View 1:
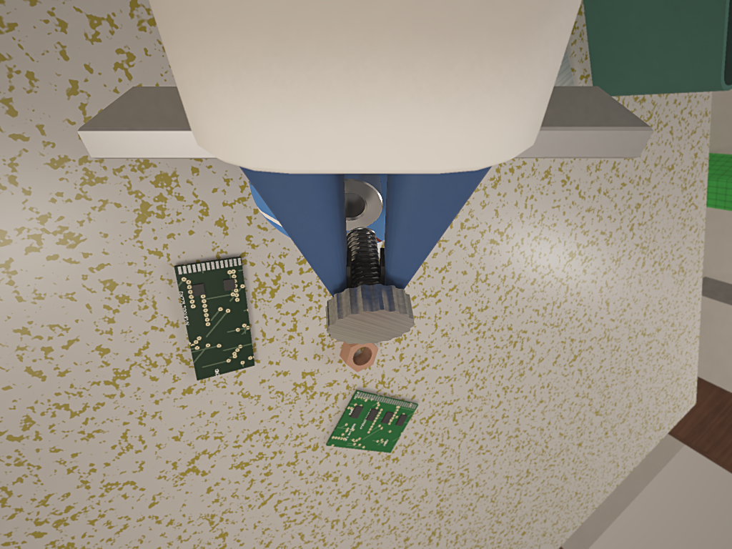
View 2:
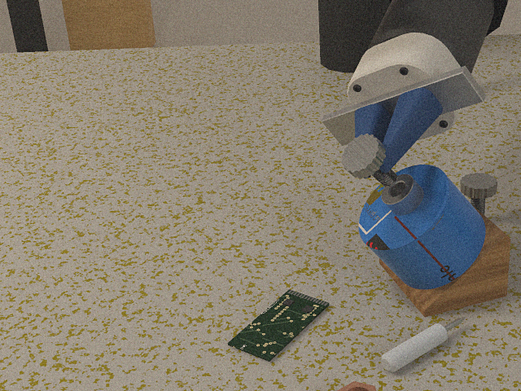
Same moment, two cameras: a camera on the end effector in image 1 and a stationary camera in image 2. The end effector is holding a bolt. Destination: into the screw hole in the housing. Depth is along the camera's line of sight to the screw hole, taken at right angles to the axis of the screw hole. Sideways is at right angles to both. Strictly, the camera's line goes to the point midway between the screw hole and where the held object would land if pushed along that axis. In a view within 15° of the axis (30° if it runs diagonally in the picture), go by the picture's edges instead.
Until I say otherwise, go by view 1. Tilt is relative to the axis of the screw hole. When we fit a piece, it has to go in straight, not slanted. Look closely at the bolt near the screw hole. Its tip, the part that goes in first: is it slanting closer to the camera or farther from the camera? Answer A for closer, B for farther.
A
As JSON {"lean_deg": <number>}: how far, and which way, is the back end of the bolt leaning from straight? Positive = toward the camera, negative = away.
{"lean_deg": -9}
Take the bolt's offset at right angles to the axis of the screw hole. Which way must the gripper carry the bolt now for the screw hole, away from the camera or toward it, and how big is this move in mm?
Toward the camera, 3 mm.
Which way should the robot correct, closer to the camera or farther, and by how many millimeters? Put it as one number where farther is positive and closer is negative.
-3 mm
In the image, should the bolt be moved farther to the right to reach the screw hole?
No
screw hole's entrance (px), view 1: x=349, y=207
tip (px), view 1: x=360, y=235
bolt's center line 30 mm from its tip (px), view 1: x=370, y=324
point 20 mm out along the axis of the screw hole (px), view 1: x=350, y=252
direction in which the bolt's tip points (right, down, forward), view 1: [-0.10, -0.86, 0.50]
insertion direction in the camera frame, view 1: [-0.04, -0.77, 0.63]
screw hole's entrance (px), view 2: x=396, y=188
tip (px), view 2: x=390, y=180
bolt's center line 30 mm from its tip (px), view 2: x=361, y=153
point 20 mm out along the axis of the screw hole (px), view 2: x=377, y=167
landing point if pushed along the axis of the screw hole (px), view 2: x=400, y=191
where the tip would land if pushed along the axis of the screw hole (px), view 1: x=359, y=213
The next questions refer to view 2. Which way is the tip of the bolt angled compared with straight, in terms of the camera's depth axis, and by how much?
Away from the camera, 9°
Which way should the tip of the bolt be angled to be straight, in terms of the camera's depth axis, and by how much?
Toward the camera, 9°
